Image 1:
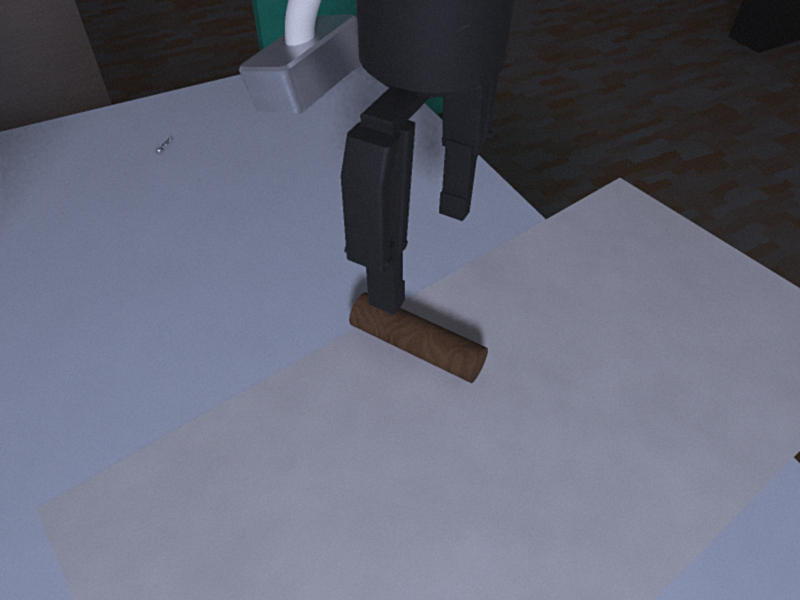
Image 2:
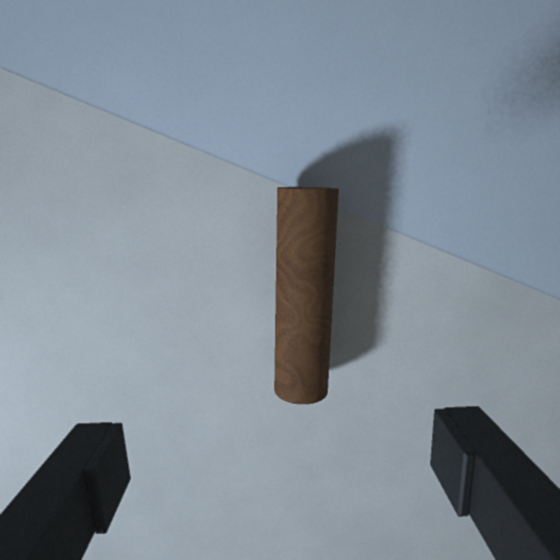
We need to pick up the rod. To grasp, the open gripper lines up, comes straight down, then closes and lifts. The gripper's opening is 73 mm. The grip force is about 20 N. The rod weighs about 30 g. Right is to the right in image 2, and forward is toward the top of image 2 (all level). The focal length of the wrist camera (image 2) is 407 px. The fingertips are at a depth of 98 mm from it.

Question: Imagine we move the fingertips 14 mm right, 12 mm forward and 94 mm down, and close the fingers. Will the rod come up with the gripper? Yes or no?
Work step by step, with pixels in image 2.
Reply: Open fingertips: (226, 289) and (386, 282)
Their height above the table: 11 mm
Way in: clear.
The fingers overlap it by 15 mm from their tips.
Width at the pads: 26 mm
Once gripped, the pads press on it head-on.
Weight: about 30 g
Center of mass: (304, 295), 4 mm horizontally from the middle of where it's gripped
The pads can hold that.
Answer: Yes
